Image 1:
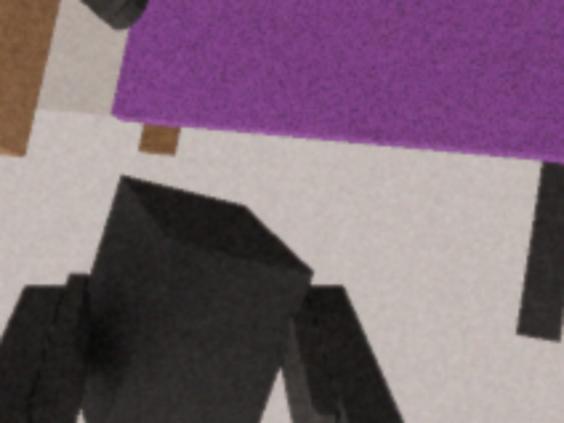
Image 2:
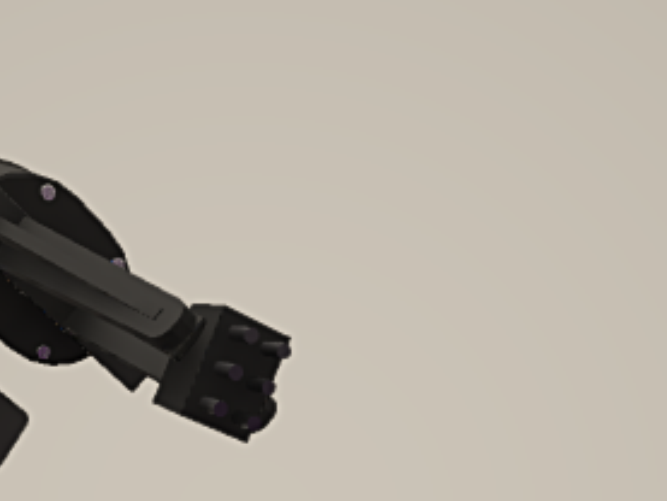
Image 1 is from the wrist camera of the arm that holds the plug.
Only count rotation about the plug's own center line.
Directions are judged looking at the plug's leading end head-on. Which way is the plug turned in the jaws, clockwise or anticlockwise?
anticlockwise
